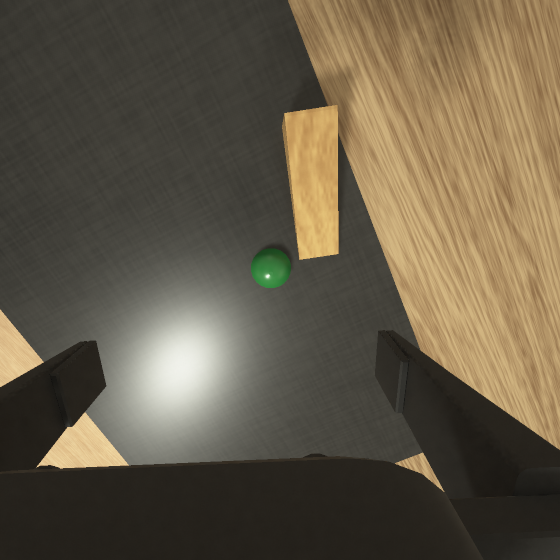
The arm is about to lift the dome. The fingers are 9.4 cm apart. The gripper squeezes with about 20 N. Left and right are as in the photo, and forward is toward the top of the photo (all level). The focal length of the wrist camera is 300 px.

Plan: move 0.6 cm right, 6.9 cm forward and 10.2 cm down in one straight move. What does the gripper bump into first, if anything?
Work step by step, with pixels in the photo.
Path of the gripper's tip: (240, 358) to (262, 165)
Height above the table: 16.3 cm to 6.2 cm
Nothing is in the way.
Answer: Nothing

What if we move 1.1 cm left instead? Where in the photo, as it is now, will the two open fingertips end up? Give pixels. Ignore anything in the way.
(69, 363) and (344, 353)

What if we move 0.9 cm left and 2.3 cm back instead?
(89, 420) and (346, 409)

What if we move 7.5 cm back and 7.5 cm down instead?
(183, 399) and (327, 394)

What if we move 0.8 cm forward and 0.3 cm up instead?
(93, 346) and (380, 336)
